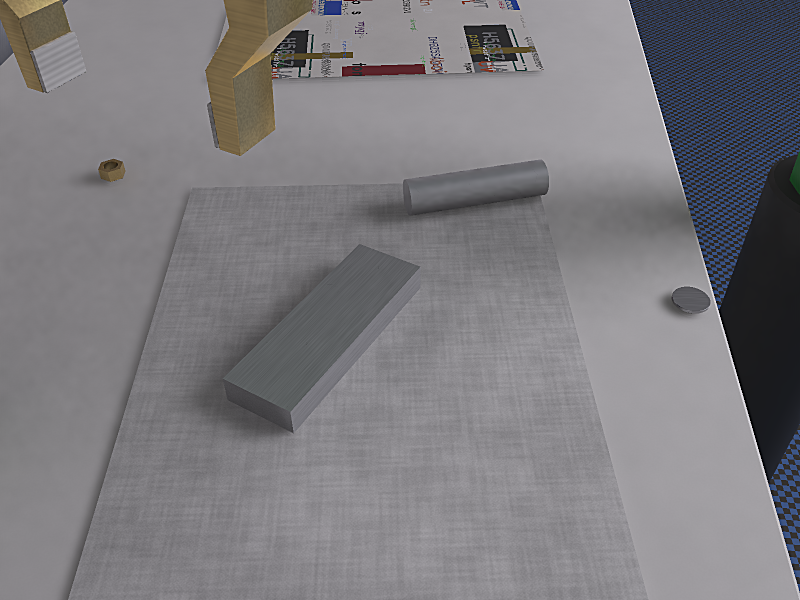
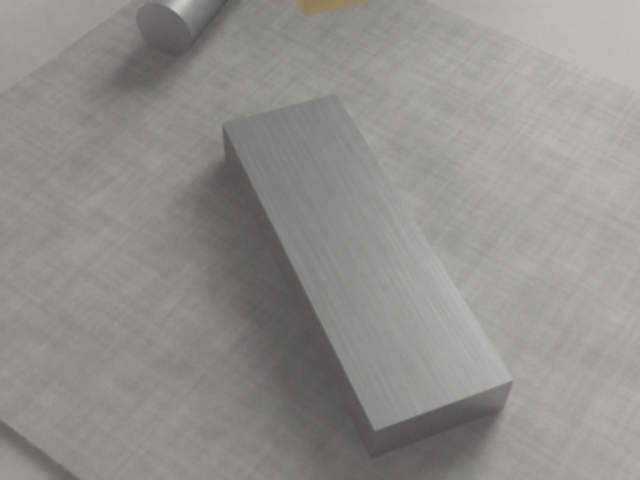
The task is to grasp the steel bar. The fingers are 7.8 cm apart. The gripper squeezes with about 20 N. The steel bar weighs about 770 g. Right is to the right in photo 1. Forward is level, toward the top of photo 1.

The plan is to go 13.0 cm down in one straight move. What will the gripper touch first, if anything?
Nothing
